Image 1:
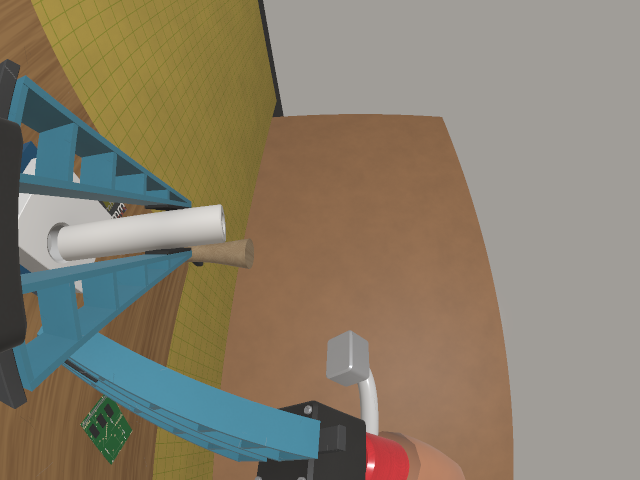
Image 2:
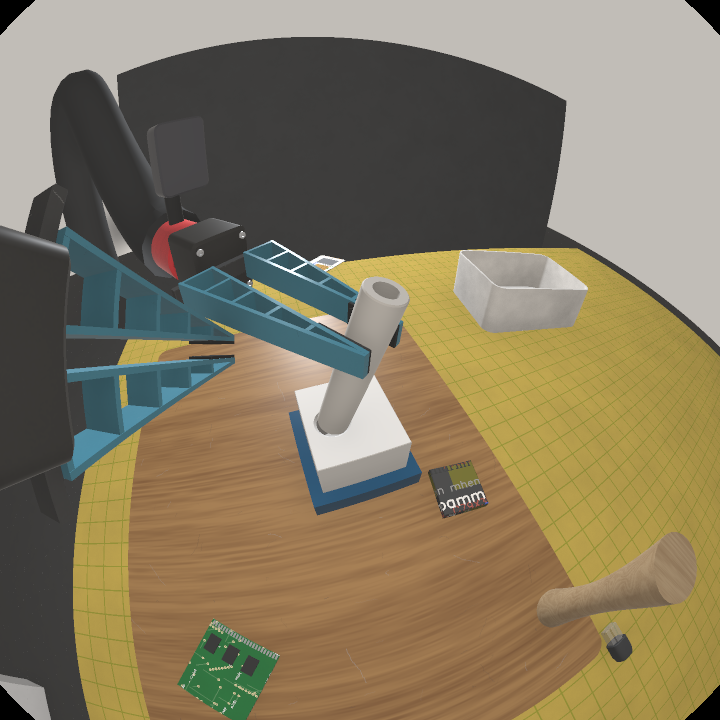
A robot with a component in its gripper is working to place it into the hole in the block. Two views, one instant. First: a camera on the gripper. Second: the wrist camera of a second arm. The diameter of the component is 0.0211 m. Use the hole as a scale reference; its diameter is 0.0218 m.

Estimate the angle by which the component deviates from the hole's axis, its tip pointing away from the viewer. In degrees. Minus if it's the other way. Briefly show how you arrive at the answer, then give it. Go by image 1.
If it were straight, the component would be seen about 39° from end-on
It's seen about 55° from end-on
Its rear end leans 55 - 39 = 16° away from the viewer, so its tip points toward the viewer
Final answer: -16
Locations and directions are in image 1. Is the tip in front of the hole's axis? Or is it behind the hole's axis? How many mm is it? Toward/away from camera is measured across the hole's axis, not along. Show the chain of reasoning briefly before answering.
Image 1: tip at [66, 243], hole at [61, 242]
Image 2: tip at [333, 420], hole at [332, 421]
Let g be the gap along the axis, d the offset away from image 1's camera, and s the offset downward in image 1
s ≈ 0.6 mm
In image 1 it looks 3.4 mm out along the axis: 0.61 g + 0.79 d = 3.4
In image 2 it looks 0.6 mm out along the axis: 0.6 g - 0.6 d - 0.53 s = 0.6
Solving: g = 3.3 mm, d = 1.8 mm
Final answer: Behind, 1.8 mm
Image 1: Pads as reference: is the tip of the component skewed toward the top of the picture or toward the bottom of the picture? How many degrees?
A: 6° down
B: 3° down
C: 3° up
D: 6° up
A
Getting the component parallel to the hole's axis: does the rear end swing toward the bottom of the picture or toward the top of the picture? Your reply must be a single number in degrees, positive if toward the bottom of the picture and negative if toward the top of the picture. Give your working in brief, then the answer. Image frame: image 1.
Tip at [66, 243]
50 mm back along its center line: [134, 234]
If it were straight, that would be at [122, 244]
The difference has a component of 10.2 px toward the top of the picture
At about 1.83 px/mm, that's 10.2 / 1.83 = 5.6 mm
Its rear end leans asin(5.6 / 50) = 6° that way, so its tip points toward the bottom of the picture
Final answer: +6
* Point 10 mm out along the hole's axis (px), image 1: [71, 242]
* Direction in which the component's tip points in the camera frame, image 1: [-0.97, 0.11, -0.19]
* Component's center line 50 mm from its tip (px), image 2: [353, 372]
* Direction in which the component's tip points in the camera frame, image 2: [-0.27, 0.66, 0.70]
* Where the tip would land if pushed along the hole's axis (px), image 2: [333, 423]
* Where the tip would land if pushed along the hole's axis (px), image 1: [63, 243]
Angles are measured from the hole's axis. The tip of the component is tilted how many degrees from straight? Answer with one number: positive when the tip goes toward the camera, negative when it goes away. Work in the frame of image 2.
-8°
